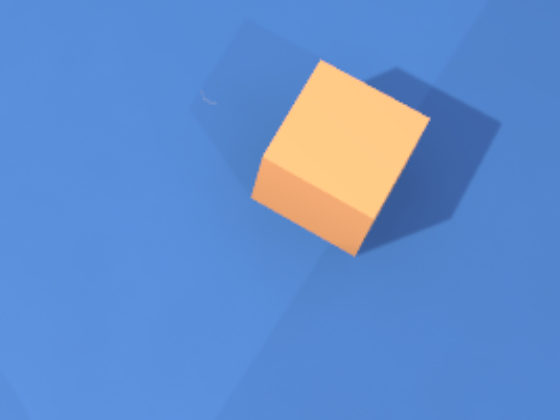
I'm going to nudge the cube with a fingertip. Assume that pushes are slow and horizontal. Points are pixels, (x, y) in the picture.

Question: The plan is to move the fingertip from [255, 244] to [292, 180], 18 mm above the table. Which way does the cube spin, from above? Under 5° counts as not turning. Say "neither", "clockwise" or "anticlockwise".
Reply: clockwise
